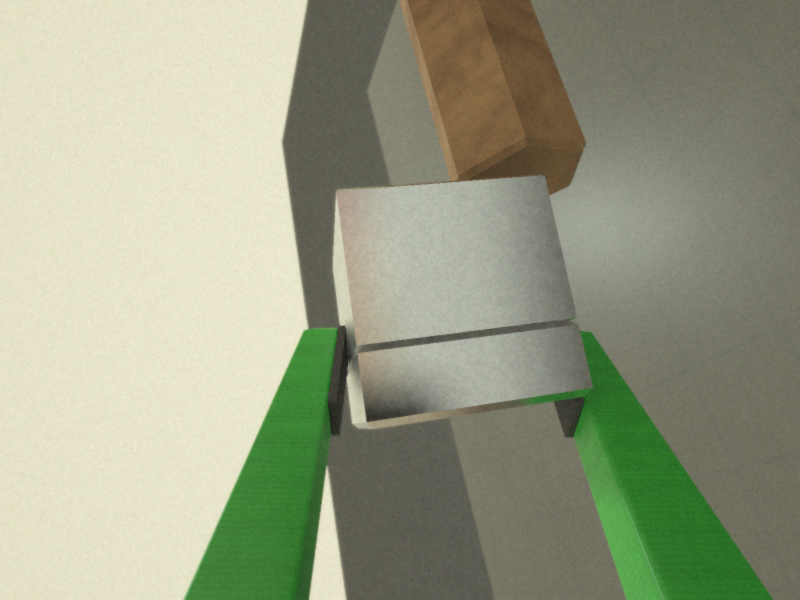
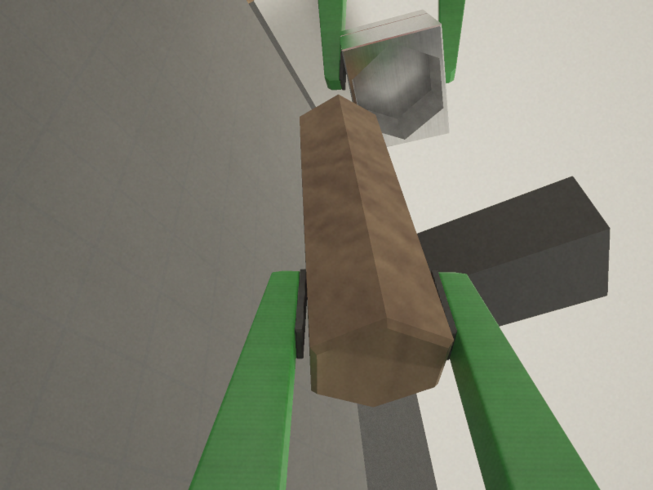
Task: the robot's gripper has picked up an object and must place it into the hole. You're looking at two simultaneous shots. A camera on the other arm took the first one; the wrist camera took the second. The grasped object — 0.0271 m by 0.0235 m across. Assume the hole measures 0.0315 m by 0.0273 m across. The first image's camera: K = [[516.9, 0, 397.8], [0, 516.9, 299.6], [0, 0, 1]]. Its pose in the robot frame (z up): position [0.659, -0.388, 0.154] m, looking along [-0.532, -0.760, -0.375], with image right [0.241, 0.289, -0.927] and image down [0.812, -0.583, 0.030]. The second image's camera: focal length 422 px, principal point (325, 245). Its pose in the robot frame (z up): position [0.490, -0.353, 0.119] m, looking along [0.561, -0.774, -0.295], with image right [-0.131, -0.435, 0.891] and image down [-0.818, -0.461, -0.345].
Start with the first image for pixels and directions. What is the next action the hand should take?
Swing the object's rear end 5° right and 5° towards the camera, pivoting on its leading end. Roll it 14° counterclockwise, as seen from its rear end. Shift the object 18.6 mm left and 12.2 mm towards the camera. Then push it straight in.

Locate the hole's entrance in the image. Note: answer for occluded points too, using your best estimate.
(421, 226)

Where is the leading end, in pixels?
(519, 183)

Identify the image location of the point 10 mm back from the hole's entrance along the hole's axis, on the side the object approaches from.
(412, 173)

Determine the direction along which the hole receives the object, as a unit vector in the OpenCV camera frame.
[0.15, 0.97, -0.22]

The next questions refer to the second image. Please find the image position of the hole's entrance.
(398, 94)

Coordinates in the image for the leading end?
(336, 134)

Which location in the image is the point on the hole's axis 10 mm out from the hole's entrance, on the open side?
(403, 104)

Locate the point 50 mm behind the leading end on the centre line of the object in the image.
(355, 237)

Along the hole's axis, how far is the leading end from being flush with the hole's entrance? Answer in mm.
8.7 mm

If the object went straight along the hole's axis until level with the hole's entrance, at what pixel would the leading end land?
(336, 124)

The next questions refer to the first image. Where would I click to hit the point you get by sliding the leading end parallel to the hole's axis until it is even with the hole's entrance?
(528, 226)
